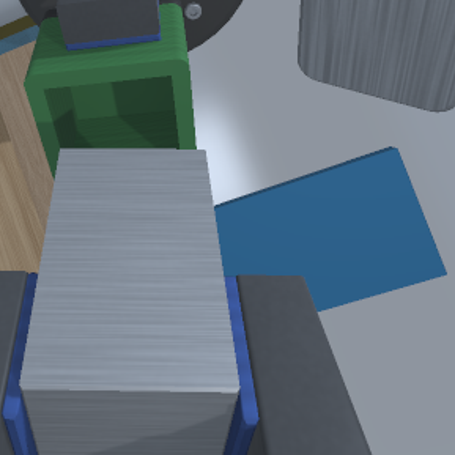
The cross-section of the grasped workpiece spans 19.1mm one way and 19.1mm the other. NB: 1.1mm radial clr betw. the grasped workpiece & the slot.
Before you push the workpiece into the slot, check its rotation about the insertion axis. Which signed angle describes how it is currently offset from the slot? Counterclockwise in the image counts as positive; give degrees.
-8°
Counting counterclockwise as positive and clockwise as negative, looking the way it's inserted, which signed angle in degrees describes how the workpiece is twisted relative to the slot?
-8°
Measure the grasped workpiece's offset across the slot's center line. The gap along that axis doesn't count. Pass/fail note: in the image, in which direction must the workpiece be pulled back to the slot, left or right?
Left
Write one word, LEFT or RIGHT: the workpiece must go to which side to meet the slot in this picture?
LEFT
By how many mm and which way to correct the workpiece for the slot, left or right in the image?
2.9 mm left
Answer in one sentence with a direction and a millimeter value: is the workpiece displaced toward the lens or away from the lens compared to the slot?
It is displaced 3.9 mm toward the lens.
